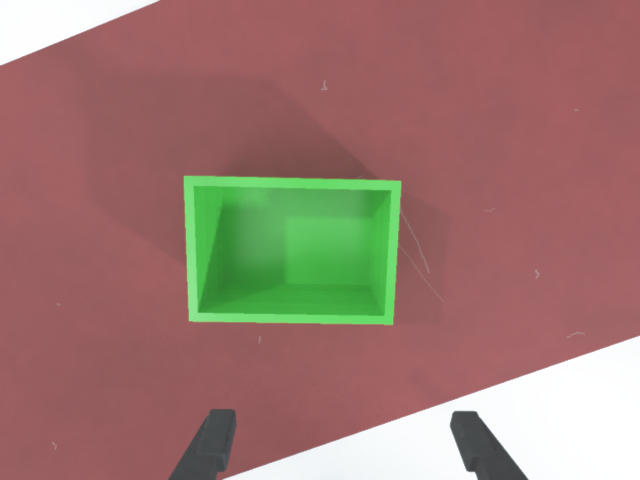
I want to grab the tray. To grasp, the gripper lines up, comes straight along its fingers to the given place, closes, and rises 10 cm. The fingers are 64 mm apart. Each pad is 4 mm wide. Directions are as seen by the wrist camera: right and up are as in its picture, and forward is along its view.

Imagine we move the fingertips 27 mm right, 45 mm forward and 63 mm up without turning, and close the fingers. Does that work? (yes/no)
no

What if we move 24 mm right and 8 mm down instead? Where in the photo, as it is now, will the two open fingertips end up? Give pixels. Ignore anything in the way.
(318, 445) and (531, 446)

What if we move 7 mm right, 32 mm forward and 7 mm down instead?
(272, 395) and (438, 396)
